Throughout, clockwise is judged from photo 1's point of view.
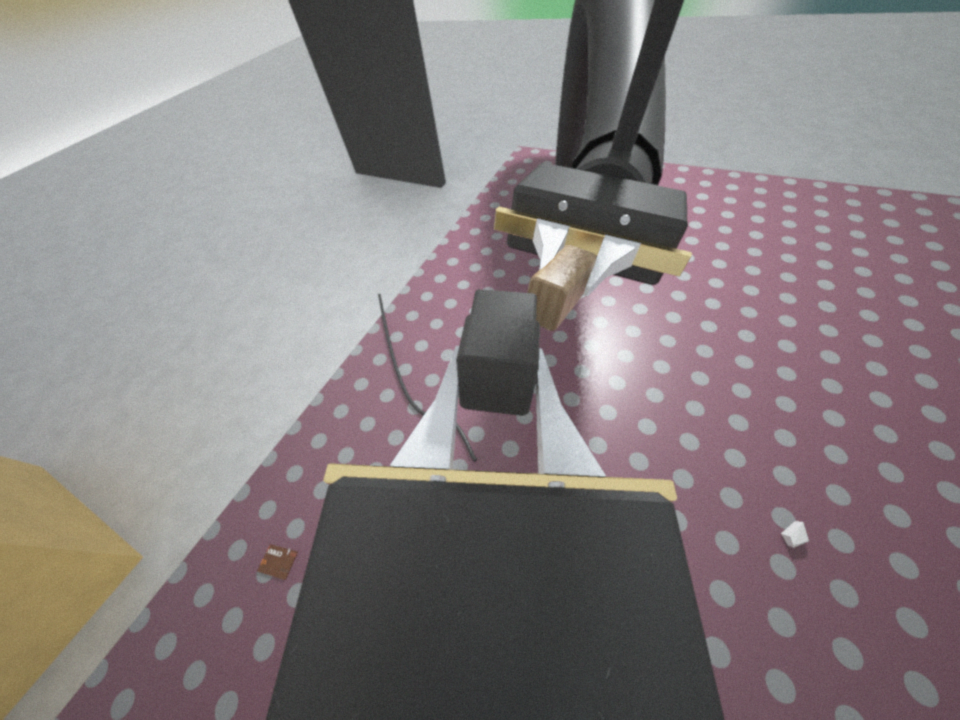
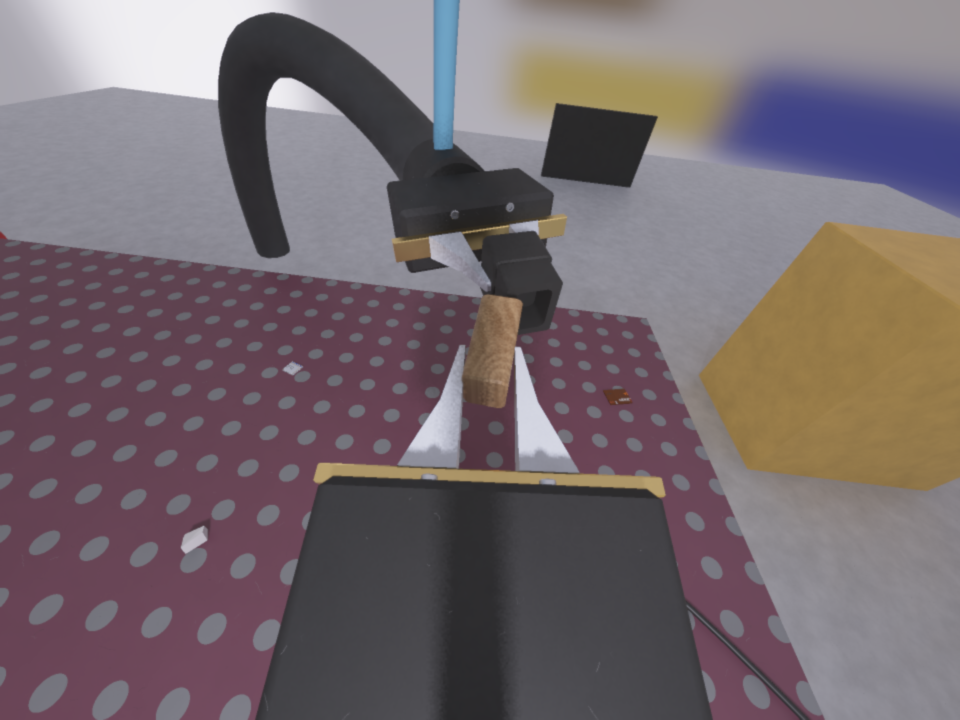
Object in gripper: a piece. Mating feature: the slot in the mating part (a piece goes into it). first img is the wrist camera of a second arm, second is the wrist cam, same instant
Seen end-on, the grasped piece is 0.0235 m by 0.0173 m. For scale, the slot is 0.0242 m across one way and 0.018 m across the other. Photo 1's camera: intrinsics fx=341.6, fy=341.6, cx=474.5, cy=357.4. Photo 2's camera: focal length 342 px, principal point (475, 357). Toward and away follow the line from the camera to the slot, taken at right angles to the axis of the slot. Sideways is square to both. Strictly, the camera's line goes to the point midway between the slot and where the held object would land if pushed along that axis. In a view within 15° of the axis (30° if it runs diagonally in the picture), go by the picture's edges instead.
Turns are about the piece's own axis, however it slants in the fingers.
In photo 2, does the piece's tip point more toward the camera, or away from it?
Away
